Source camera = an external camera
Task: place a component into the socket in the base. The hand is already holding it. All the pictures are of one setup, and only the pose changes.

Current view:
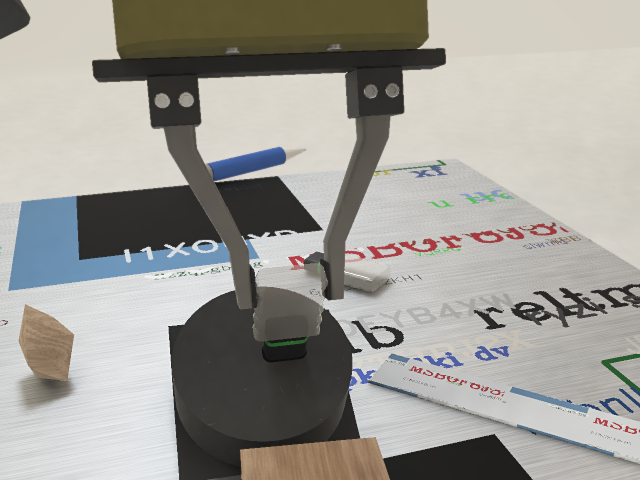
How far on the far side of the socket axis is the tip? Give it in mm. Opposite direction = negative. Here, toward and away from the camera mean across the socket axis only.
0.0
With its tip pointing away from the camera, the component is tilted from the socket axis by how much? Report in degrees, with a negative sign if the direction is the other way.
0.0
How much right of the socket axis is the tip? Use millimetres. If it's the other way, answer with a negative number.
0.0
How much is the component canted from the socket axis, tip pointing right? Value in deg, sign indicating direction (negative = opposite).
0.0

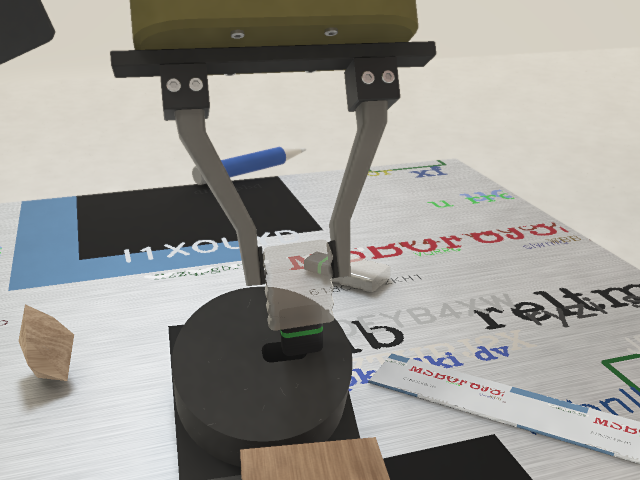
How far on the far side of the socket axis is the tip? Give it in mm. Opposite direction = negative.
+1.7
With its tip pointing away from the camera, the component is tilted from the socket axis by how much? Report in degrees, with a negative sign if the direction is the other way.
-12.4
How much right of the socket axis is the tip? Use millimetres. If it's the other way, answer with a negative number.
+7.3
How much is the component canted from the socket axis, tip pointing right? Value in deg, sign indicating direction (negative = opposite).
+7.6

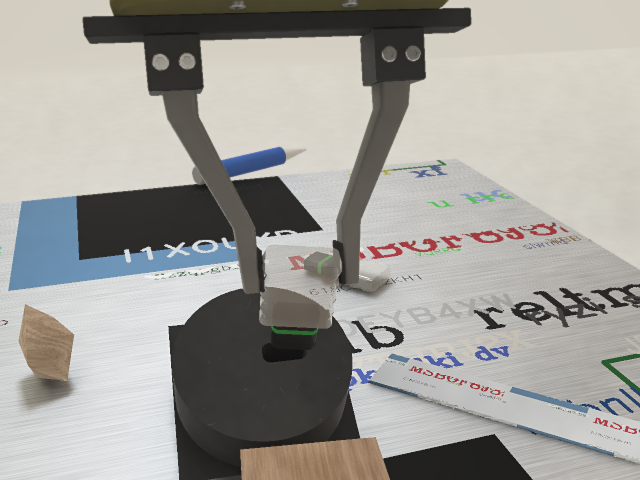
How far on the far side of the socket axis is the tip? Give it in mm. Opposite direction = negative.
-9.9
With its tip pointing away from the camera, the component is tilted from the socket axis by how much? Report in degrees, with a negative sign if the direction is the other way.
0.0
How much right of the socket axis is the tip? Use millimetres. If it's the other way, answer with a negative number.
+3.0
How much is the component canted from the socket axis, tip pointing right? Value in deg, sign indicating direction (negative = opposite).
0.0

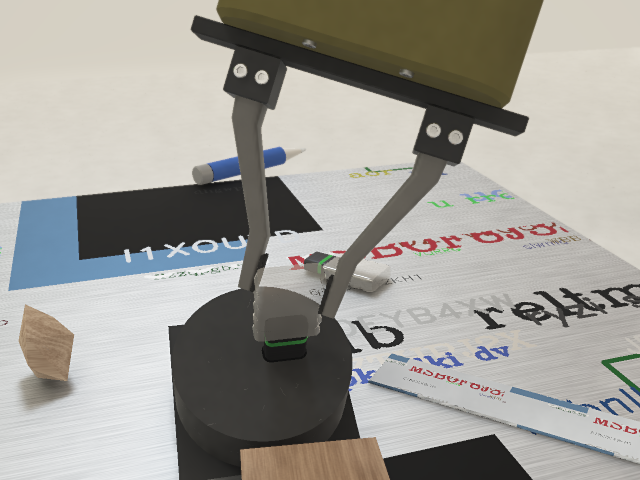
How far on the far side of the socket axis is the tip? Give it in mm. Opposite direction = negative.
-0.1
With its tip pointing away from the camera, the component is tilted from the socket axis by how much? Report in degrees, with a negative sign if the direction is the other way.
-0.2
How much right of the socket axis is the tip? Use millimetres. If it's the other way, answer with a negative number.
0.0
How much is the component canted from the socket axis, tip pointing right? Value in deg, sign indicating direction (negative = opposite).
+0.3

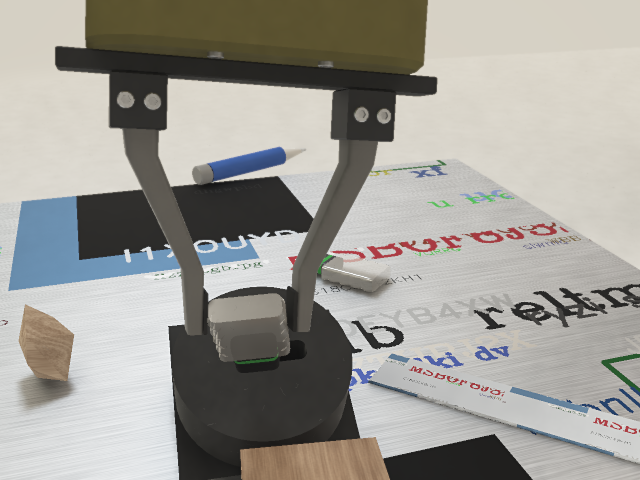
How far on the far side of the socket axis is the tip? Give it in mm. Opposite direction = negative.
-12.7
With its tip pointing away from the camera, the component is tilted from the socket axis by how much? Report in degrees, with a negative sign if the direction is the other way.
+11.4
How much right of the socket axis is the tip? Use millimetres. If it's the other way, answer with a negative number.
-10.2
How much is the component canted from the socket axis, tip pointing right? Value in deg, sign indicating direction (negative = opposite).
+5.5

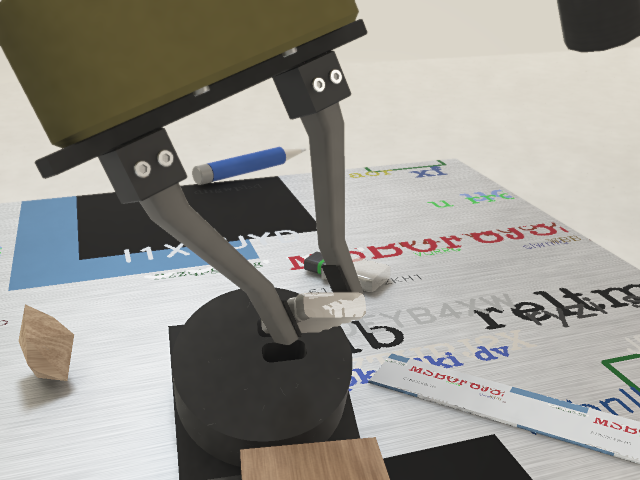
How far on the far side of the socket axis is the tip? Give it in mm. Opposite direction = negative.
+3.0
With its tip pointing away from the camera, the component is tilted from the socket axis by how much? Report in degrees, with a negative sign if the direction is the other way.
+23.0
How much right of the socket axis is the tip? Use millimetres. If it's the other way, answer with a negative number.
-4.2
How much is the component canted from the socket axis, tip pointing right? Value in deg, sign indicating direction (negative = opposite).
-23.4

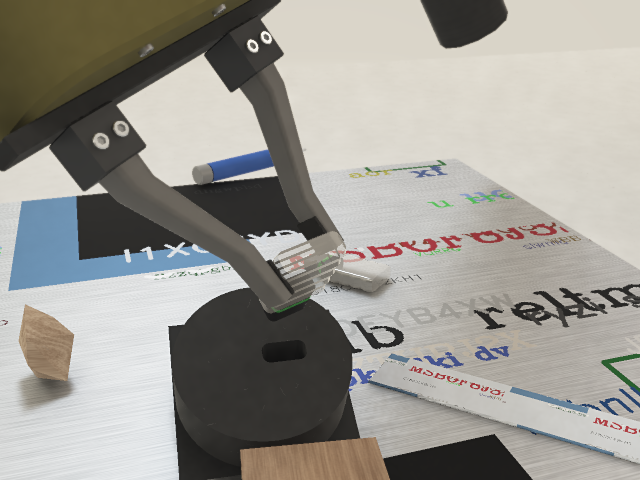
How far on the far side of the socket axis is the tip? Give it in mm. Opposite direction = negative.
+7.2
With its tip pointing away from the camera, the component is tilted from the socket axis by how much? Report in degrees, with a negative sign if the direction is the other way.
+12.9
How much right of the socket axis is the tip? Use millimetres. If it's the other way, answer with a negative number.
-1.8
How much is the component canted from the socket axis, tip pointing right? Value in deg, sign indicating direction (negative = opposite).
-9.0

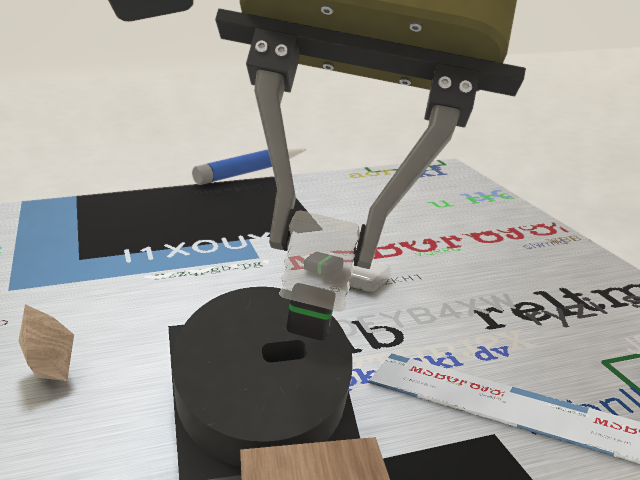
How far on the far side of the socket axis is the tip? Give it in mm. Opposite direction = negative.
+2.8
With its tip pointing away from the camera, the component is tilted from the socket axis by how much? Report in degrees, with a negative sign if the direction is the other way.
-19.8
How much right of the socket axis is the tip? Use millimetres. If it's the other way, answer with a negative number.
+8.3
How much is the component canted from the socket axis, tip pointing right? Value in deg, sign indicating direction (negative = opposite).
-2.1
